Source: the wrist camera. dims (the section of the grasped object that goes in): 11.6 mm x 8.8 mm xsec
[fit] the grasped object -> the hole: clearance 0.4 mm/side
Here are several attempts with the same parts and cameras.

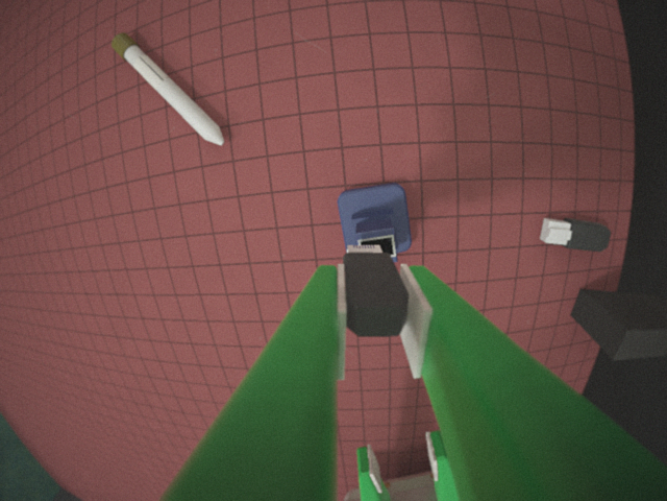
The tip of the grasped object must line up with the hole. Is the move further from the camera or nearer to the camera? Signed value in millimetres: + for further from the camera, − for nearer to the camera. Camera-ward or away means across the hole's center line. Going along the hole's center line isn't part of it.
+1.2

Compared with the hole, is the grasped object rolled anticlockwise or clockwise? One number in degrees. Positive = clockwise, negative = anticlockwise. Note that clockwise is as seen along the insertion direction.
+10.8

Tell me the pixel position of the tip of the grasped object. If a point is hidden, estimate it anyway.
(363, 253)

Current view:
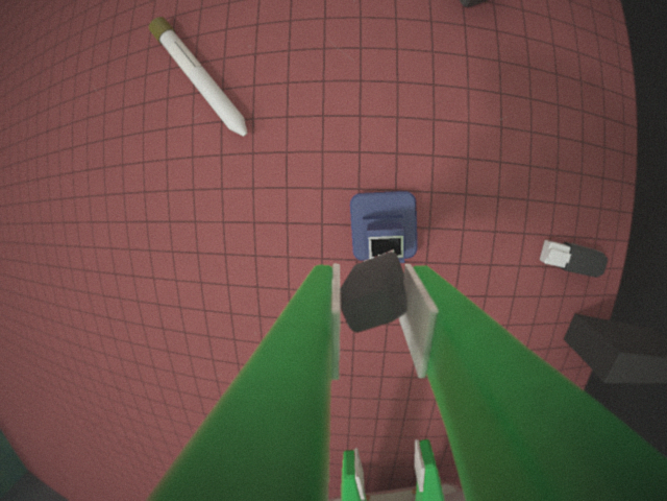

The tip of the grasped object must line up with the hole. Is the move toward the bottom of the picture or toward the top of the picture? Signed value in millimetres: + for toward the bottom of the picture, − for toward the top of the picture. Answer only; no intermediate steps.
-3.1

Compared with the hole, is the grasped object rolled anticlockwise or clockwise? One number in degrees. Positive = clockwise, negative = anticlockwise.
-19.2

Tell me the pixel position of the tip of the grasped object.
(381, 263)
